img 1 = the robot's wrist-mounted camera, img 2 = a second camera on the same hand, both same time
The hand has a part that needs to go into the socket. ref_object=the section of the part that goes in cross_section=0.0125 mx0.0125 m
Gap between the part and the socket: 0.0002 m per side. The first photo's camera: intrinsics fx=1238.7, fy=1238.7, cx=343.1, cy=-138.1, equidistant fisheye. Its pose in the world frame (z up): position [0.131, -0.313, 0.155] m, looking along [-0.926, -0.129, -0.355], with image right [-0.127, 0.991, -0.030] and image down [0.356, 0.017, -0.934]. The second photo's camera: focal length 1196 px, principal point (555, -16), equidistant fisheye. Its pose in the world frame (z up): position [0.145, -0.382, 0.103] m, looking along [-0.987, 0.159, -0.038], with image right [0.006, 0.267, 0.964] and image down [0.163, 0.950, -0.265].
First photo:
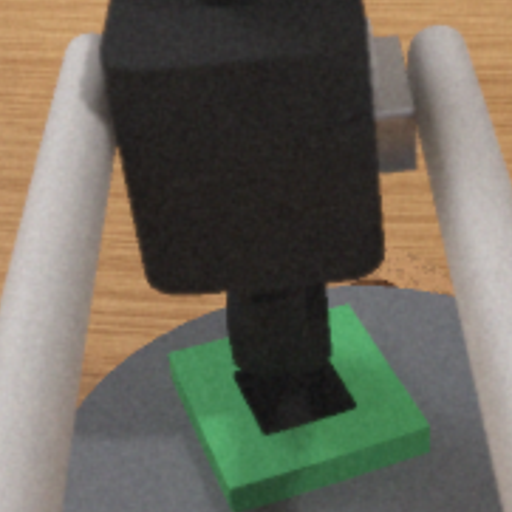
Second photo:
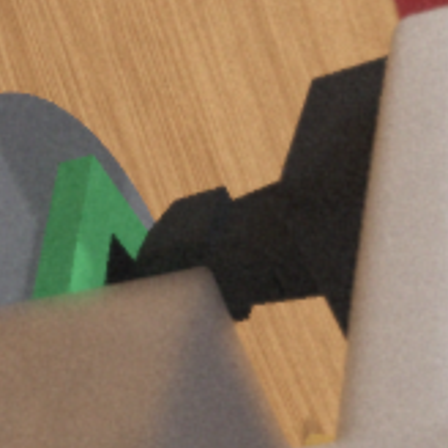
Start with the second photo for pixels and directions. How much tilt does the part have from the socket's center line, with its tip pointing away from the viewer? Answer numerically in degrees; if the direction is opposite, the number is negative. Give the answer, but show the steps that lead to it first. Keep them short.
If it were straight, the part would be seen about 66° from end-on
It's seen about 64° from end-on
Its rear end leans 66 - 64 = 2° toward the viewer, so its tip points away from the viewer
Answer: 2
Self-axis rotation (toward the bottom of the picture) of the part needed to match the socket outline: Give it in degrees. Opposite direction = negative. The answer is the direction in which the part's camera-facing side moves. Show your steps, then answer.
Across its tip, its midline runs from (139, 247) to (168, 299)
Matched to the socket, that would run from (138, 254) to (169, 292)
So it's rolled about 19° toward the top of the picture
Answer: 19
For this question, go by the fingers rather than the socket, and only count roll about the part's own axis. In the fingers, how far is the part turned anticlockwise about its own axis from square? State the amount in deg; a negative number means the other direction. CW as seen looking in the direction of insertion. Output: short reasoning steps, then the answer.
Across its tip, its midline runs from (139, 247) to (168, 299)
Square in the fingers, that would run from (139, 247) to (168, 299)
So it's rolled about 0°
Answer: 0
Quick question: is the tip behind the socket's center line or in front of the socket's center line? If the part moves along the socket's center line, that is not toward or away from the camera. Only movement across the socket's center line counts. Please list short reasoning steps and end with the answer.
The second photo: tip at (154, 273), socket at (130, 303)
The first photo: tip at (285, 354), socket at (293, 390)
Let g be the gap along the axis, d the offset away from the second photo's camera, and s the offset downward in the second photo
s ≈ -2.9 mm
In the second photo it looks 3.7 mm out along the axis: 0.9 g + 0.43 d = 3.7
In the first photo it looks -0.7 mm across the axis (right is positive): 0.51 d + 0.86 s = -0.7
Solving: g = 2.4 mm, d = 3.5 mm
Answer: behind
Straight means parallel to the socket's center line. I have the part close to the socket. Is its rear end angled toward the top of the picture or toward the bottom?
Top
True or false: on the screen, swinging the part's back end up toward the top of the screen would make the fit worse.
True
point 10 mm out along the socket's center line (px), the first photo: (289, 334)
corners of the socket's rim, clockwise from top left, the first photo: (230, 372), (321, 346), (359, 407), (263, 436)
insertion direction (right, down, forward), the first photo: [0.03, 0.93, 0.36]
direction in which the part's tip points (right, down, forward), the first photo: [0.08, 0.93, 0.37]
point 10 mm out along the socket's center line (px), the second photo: (203, 287)
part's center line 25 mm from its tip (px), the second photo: (336, 223)
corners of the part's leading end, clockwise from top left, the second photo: (147, 230), (175, 281), (161, 317), (131, 265)
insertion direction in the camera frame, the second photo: [-0.96, 0.26, 0.04]
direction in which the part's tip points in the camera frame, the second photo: [-0.95, 0.30, 0.07]
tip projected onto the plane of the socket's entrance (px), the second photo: (136, 277)
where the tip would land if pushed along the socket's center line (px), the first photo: (286, 367)
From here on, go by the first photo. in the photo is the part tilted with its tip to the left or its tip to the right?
right
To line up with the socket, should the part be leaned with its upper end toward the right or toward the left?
Its upper end should be leaned toward the right.
